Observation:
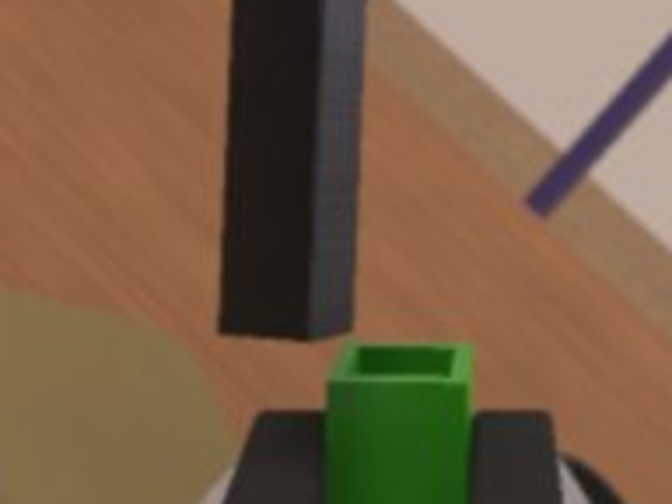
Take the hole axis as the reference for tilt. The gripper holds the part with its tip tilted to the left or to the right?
The tip is tilted to the left.

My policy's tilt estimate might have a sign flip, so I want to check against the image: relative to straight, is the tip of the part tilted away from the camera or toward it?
The tip is tilted toward the camera.

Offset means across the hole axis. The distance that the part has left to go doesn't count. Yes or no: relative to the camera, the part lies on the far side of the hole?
No

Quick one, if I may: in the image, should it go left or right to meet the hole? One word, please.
right

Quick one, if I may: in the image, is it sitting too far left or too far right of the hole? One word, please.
left
